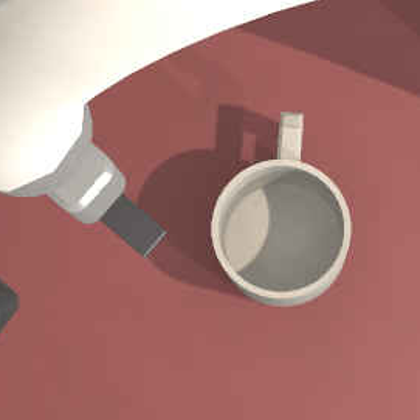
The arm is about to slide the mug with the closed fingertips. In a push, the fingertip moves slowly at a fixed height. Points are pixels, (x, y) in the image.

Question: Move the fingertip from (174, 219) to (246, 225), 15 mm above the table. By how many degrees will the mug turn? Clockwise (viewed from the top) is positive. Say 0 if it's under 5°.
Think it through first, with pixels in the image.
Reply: In the image, it goes mostly right.
The center of mass is at (283, 226).
The push's line passes through the center of mass.
Pushing right, through the center of mass, slides it with almost no turn.
Answer: 0
